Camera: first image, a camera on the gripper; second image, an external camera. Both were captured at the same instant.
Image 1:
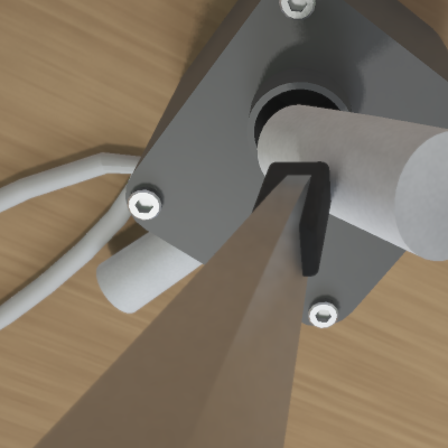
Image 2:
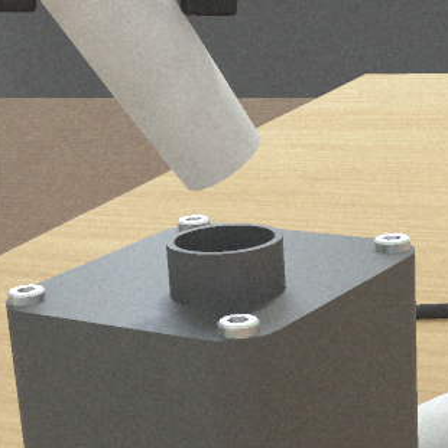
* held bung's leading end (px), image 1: (296, 148)
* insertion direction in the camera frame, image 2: [0.09, 0.93, 0.37]
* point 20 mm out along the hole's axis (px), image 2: (216, 124)
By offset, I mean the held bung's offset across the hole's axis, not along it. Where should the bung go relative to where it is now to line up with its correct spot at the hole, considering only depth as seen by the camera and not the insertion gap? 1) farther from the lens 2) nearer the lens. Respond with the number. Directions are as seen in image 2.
1
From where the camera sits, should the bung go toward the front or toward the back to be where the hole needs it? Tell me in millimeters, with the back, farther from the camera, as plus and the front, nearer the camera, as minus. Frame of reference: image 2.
+2.4 mm
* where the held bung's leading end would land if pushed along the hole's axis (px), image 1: (298, 121)
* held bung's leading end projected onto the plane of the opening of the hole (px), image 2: (227, 241)
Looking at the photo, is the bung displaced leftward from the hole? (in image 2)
No
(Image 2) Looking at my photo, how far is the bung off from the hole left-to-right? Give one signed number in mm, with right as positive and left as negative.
+0.6 mm
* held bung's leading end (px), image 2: (222, 161)
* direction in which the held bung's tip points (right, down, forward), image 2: [0.57, 0.69, 0.45]
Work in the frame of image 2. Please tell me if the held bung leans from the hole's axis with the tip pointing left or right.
right
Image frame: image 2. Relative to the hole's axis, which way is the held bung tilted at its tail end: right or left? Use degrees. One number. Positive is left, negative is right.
29
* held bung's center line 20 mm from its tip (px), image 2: (156, 67)
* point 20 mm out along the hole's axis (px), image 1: (299, 174)
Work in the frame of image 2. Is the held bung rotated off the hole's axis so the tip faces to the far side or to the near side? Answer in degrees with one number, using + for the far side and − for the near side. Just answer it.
12
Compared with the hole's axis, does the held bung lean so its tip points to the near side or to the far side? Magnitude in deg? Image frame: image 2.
12 degrees to the far side
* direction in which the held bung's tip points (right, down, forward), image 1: [-0.59, -0.18, 0.79]
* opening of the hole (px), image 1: (300, 133)
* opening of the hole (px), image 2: (224, 238)
